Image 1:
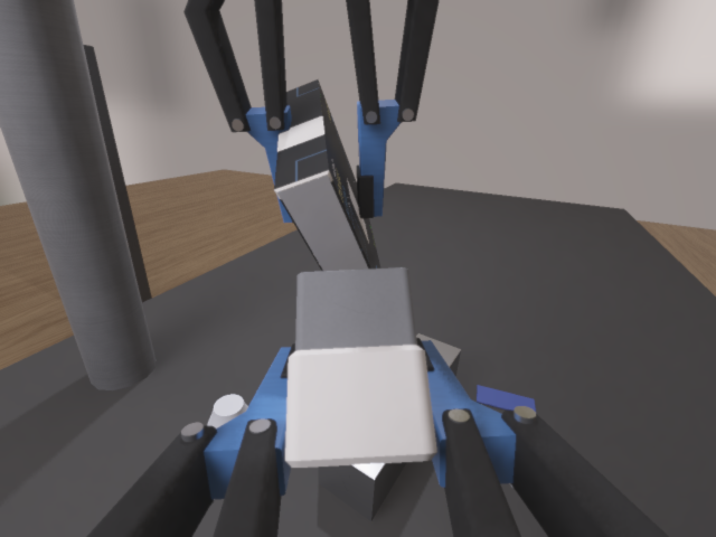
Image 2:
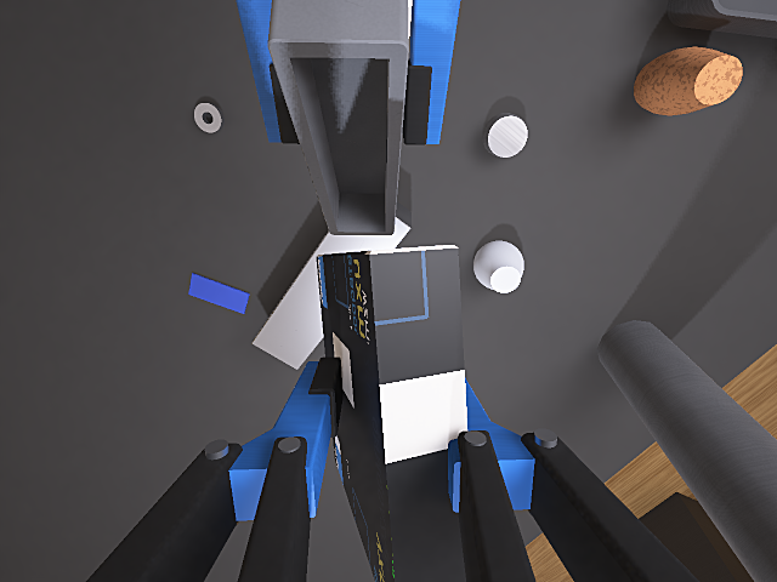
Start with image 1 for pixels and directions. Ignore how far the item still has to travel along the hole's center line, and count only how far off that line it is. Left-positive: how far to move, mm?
-3 mm

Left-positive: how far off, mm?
3 mm

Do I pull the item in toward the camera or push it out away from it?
Pull it in toward the camera, 5 mm.

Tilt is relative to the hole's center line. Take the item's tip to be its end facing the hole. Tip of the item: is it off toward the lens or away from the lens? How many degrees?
Toward the lens, 20.6°

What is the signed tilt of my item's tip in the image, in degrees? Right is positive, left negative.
4.1°
